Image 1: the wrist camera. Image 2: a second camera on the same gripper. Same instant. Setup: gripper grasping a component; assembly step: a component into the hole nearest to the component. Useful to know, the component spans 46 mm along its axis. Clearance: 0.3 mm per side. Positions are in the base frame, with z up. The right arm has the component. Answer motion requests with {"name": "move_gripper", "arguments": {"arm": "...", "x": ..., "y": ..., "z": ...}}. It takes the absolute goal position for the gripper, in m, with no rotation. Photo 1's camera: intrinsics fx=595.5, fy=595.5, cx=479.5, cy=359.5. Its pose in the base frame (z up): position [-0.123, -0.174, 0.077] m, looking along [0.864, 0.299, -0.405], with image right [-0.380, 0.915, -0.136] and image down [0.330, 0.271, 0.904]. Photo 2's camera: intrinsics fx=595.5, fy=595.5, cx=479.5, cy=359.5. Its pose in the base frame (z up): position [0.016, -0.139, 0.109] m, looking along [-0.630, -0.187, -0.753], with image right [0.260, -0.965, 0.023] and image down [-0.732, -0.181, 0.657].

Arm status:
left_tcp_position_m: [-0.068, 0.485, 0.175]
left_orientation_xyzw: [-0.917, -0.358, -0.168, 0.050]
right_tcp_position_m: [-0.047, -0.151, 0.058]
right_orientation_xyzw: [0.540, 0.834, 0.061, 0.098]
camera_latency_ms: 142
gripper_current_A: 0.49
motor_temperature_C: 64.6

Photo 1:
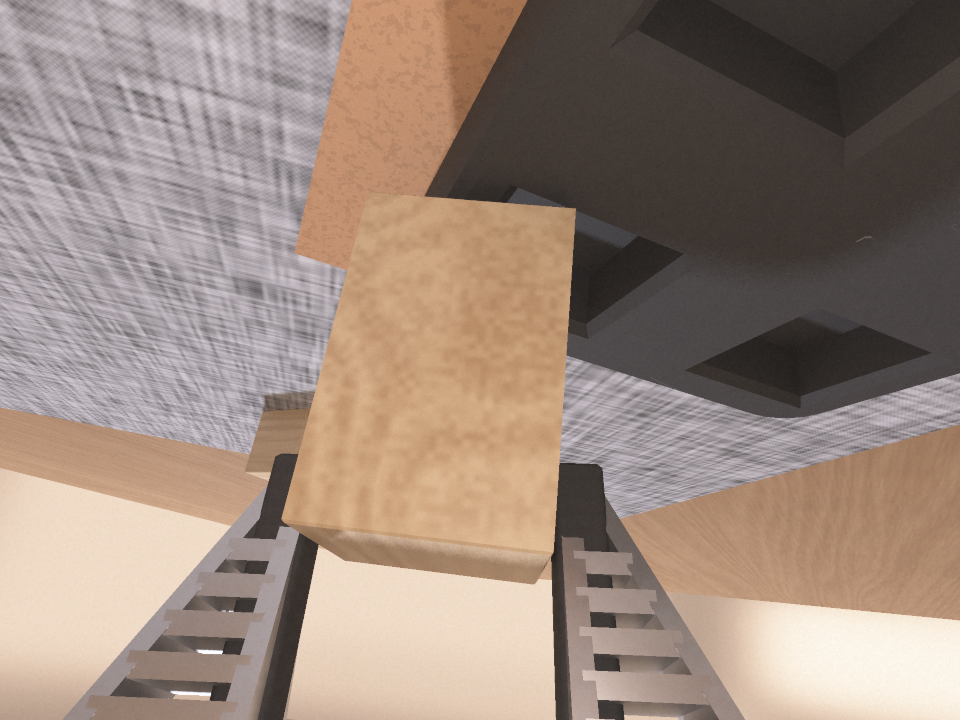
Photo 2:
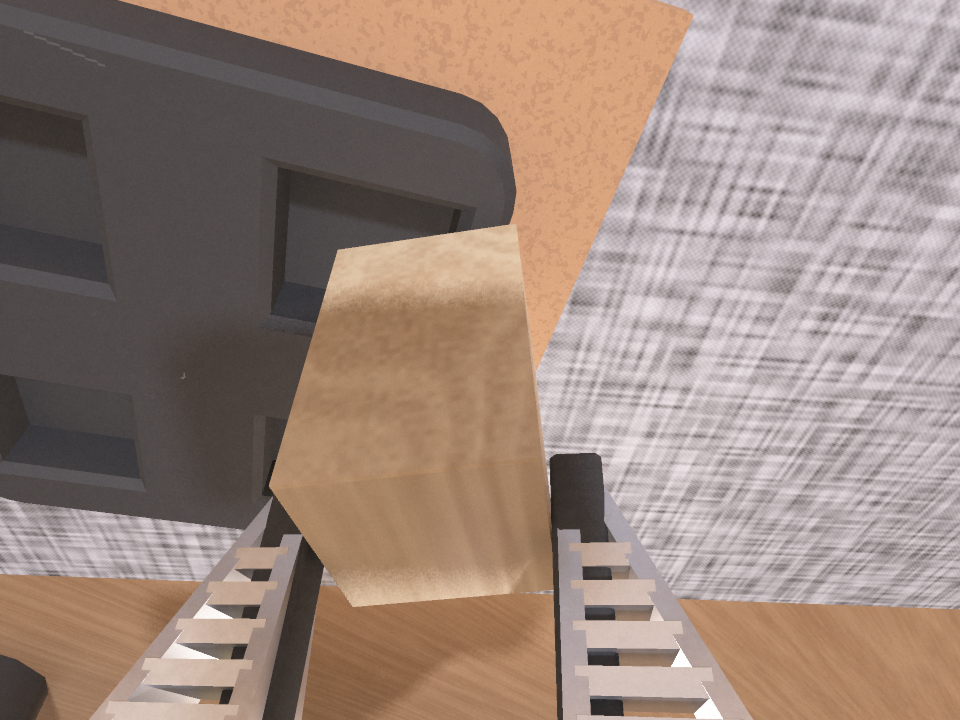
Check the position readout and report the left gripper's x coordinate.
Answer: -0.068
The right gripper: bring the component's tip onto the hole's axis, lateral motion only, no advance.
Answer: {"name": "move_gripper", "arguments": {"arm": "right", "x": -0.046, "y": -0.136, "z": 0.058}}
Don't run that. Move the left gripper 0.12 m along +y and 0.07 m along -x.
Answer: {"name": "move_gripper", "arguments": {"arm": "left", "x": -0.138, "y": 0.605, "z": 0.175}}
